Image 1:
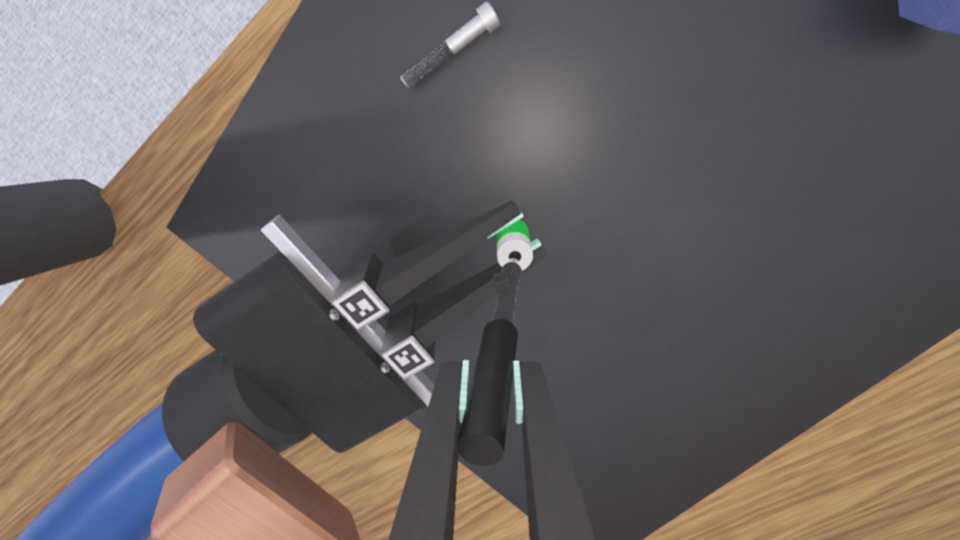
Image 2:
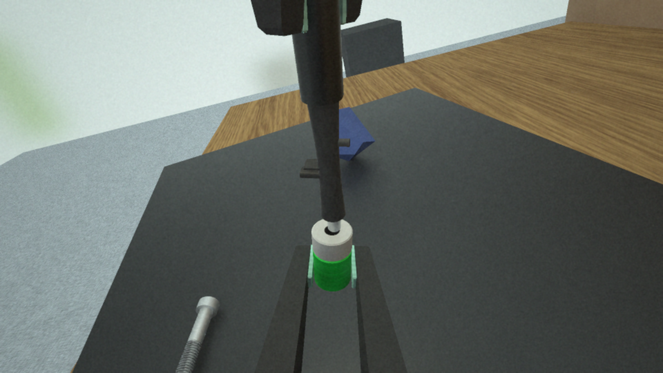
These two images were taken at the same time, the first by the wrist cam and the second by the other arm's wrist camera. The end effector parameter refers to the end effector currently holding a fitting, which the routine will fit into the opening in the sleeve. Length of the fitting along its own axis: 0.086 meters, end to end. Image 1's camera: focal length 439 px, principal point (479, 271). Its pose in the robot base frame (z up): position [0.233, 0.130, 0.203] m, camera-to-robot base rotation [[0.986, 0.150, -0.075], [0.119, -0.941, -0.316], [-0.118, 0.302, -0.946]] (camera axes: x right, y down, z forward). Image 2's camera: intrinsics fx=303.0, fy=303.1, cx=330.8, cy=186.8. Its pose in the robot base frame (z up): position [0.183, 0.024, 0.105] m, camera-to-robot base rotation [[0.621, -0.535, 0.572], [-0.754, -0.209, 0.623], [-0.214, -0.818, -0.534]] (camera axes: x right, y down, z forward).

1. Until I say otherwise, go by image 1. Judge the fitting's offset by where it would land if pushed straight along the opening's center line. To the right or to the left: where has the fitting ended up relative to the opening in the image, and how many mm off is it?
To the left, 1.0 mm
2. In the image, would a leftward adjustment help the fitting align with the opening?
No
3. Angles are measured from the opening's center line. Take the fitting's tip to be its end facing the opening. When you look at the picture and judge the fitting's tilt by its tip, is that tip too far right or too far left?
The tip is too far right.
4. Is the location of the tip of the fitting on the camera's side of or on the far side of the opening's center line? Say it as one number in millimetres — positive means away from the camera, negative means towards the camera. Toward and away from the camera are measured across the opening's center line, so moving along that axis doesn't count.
1.3
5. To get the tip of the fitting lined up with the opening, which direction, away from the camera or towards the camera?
towards
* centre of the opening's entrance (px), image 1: (515, 256)
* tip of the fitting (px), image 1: (513, 263)
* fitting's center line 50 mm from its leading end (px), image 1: (498, 344)
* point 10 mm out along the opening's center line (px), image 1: (516, 268)
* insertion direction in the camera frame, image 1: [0.02, -0.47, 0.88]
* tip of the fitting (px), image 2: (334, 227)
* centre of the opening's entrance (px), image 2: (332, 230)
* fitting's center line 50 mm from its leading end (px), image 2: (320, 71)
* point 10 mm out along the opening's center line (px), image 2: (331, 206)
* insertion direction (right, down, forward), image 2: [0.01, 0.83, 0.56]
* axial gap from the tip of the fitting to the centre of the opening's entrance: 2.5 mm
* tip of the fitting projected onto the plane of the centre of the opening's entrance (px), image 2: (334, 233)
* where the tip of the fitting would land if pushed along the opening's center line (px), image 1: (512, 260)
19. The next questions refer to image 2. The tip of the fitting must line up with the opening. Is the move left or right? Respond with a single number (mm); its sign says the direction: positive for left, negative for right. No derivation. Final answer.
0.8
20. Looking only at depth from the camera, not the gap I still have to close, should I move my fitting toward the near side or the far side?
Toward the far side.
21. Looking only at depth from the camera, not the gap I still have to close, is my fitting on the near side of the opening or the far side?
It's on the near side.
